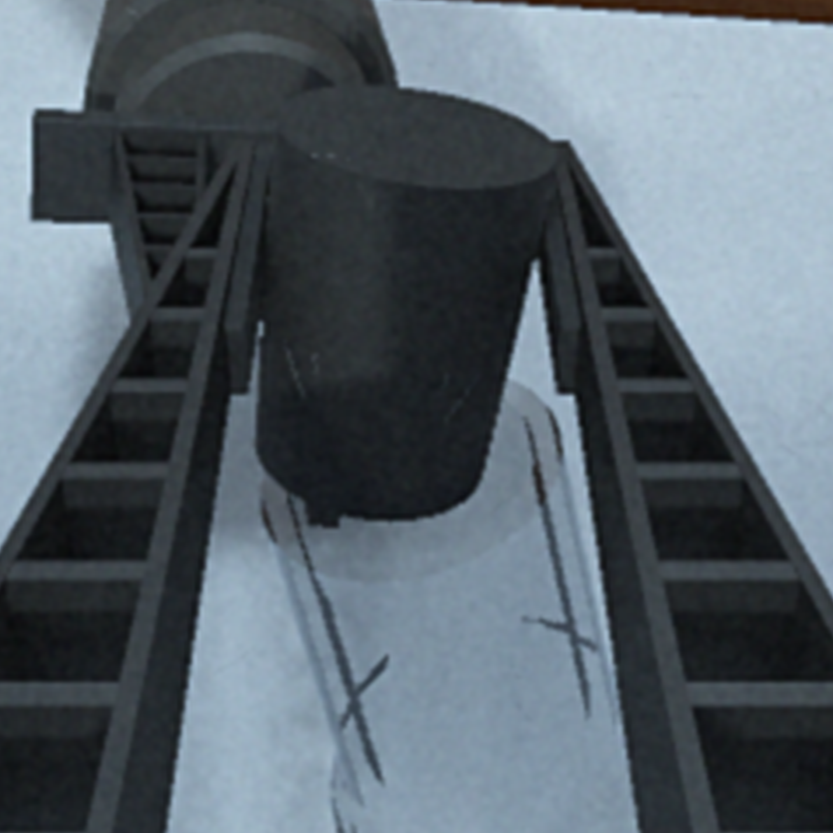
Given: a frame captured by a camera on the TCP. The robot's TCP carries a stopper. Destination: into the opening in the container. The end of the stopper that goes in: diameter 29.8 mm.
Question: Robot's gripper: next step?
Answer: Swing the stopper's tail end 21° left and 2° towards the camera, pivoting on its leading end. Move the stopper 4 mm right and 2 mm away from the camera. Then push it straight in.
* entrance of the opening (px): (409, 463)
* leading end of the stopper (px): (370, 448)
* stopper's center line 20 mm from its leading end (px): (392, 295)
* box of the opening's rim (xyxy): [286, 383, 534, 559]
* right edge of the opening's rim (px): (530, 427)
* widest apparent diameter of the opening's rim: 255 px
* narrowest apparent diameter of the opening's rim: 165 px
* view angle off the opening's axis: 52°
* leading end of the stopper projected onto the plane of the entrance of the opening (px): (379, 482)
